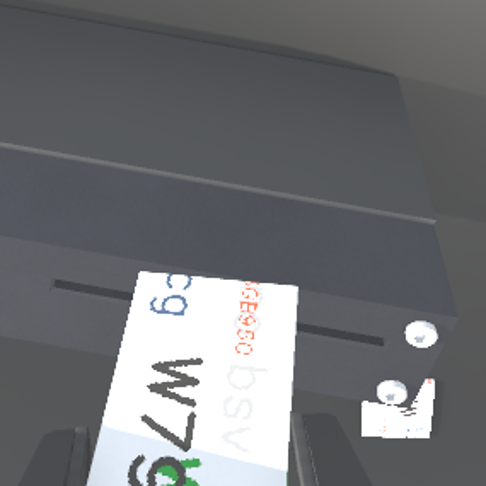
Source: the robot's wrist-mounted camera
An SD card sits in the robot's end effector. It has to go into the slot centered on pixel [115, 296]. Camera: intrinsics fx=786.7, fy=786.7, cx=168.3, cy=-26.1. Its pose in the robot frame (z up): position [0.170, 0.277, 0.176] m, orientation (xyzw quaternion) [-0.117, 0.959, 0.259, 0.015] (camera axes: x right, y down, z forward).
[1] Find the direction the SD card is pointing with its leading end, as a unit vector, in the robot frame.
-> [-0.08, -0.09, -0.99]

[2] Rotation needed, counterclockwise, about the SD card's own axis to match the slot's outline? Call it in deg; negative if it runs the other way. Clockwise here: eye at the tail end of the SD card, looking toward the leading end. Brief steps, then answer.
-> Across its leading end, its midline runs from (140, 274) to (297, 289)
Matched to the slot, that would run from (140, 262) to (295, 301)
So it's rolled about 14° counterclockwise
=> -14

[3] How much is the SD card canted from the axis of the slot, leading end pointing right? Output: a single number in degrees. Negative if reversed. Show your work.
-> Leading end at (217, 282)
20 mm back along its center line: (197, 414)
If it were straight, that would be at (212, 410)
The difference has a component of 13.7 px left
At about 7.7 px/mm, that's 13.7 / 7.7 = 1.8 mm
Its tail end leans asin(1.8 / 20) = 5° that way, so its leading end points right
=> 5

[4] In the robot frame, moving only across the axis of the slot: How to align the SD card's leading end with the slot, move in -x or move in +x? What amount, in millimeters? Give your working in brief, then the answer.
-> Move right ≈ -17.1 mm, along [-0.99, -0.14, 0.00]
Move away from the camera ≈ 32.2 mm, along [-0.14, 0.99, 0.00]
x: -17.1 × -0.99 + 32.2 × -0.14 = 12.4 mm
=> 12.4 mm +x

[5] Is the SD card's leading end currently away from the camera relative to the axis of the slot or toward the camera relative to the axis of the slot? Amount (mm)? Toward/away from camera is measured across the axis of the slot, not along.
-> 32.2 mm toward

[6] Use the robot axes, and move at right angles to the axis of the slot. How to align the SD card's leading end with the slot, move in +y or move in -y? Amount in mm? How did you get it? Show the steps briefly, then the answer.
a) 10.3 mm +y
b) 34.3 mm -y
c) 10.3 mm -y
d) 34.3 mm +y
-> Move right ≈ -17.1 mm, along [-0.99, -0.14, 0.00]
Move away from the camera ≈ 32.2 mm, along [-0.14, 0.99, 0.00]
y: -17.1 × -0.14 + 32.2 × 0.99 = 34.3 mm
=> d

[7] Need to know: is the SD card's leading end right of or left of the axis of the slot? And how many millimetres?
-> 17.1 mm right

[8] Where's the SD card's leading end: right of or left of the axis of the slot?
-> right

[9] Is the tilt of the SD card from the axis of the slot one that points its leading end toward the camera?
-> yes

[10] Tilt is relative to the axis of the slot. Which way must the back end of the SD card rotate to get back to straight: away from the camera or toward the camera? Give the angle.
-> Toward the camera, 5°

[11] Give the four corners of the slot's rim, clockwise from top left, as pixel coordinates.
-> (53, 280), (178, 303), (176, 311), (52, 289)

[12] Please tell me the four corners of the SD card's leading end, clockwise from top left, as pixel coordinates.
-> (140, 270), (297, 285), (297, 294), (141, 279)

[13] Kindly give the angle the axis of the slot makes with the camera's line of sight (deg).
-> 53

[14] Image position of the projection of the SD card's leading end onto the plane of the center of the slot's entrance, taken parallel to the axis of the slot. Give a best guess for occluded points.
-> (221, 186)

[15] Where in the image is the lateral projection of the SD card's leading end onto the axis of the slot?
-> (98, 393)
